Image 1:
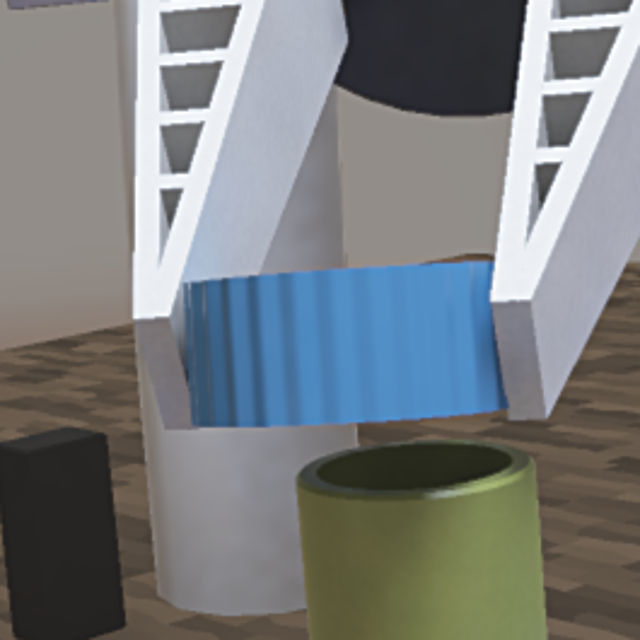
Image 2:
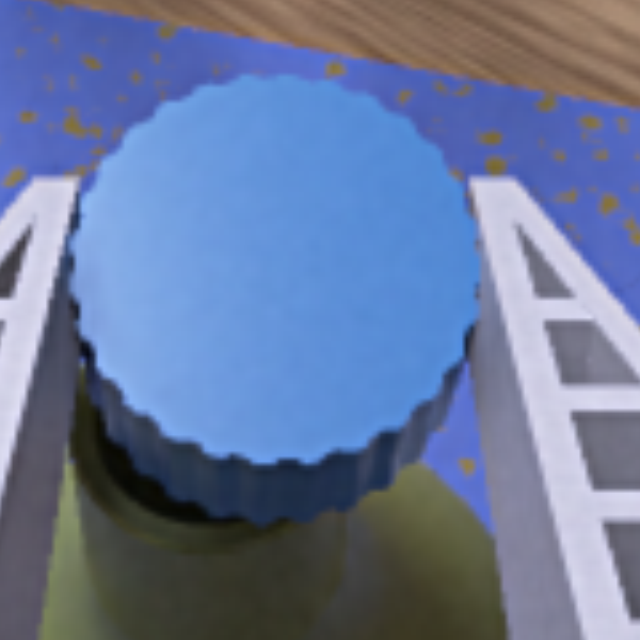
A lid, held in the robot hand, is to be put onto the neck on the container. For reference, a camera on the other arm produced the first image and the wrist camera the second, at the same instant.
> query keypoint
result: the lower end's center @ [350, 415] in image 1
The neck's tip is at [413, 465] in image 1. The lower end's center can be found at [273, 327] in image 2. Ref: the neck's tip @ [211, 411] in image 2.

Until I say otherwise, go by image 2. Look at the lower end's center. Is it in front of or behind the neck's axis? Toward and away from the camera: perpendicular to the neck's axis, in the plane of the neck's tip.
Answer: Behind
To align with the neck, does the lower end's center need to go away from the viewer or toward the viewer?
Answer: Toward
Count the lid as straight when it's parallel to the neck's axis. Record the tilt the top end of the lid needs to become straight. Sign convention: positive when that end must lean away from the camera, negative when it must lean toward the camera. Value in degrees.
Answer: 10°
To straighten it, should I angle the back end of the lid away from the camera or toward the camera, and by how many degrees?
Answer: Away from the camera, 10 degrees
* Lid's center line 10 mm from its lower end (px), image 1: [343, 299]
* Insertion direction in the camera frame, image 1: [0.09, 0.98, 0.16]
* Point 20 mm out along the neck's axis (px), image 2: [204, 253]
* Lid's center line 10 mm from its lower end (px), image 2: [275, 269]
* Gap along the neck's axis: 5 mm
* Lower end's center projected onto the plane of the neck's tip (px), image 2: [273, 366]
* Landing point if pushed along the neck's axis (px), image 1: [355, 476]
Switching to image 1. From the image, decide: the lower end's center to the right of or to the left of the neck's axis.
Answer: Left
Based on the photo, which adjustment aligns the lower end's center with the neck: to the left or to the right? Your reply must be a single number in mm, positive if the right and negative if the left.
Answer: 5
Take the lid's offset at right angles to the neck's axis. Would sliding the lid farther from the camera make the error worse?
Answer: No
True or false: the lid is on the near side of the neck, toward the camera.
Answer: True
